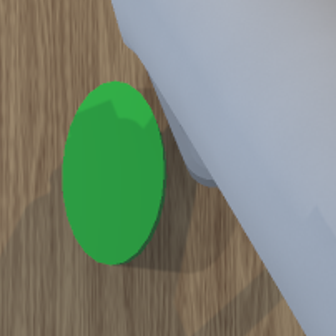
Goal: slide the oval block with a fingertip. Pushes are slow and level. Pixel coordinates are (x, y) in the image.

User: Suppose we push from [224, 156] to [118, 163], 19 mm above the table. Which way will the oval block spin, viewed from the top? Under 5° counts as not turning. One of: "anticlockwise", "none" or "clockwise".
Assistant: anticlockwise
